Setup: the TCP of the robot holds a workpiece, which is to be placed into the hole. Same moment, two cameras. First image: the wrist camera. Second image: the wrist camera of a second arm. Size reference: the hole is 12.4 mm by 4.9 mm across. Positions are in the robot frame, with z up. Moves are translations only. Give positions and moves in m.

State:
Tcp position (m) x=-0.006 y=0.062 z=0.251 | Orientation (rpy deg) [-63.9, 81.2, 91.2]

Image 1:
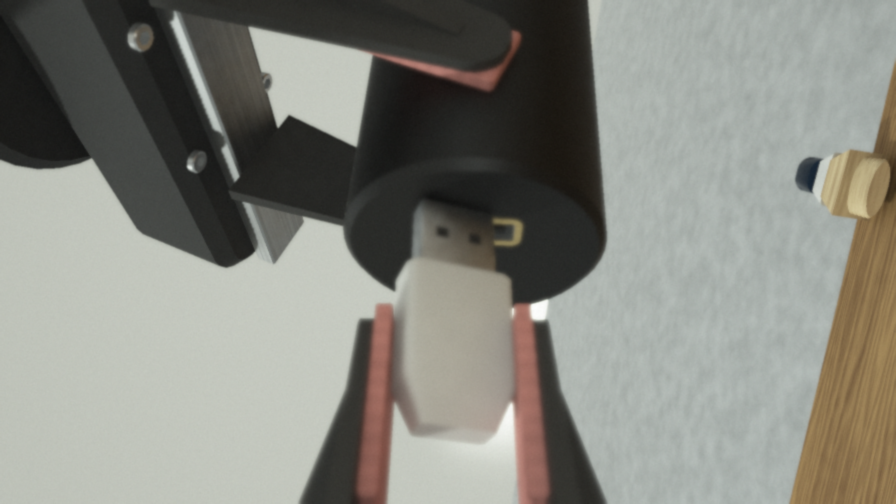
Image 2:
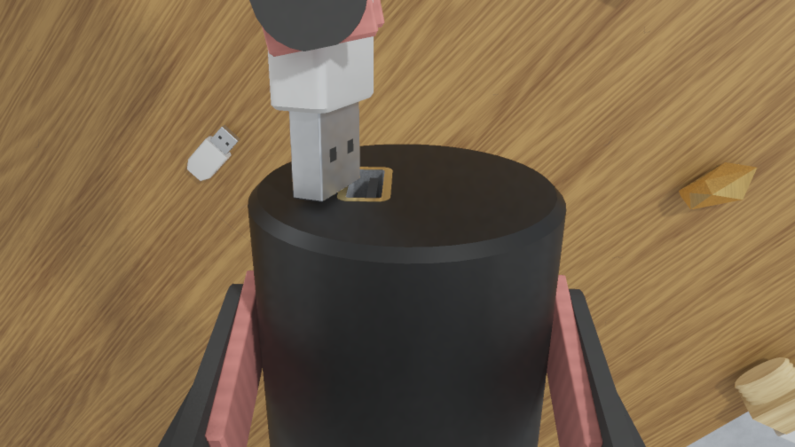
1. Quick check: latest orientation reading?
[-63.9, 81.2, 91.2]
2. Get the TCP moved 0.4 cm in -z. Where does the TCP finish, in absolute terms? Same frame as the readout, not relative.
x=-0.006 y=0.062 z=0.247
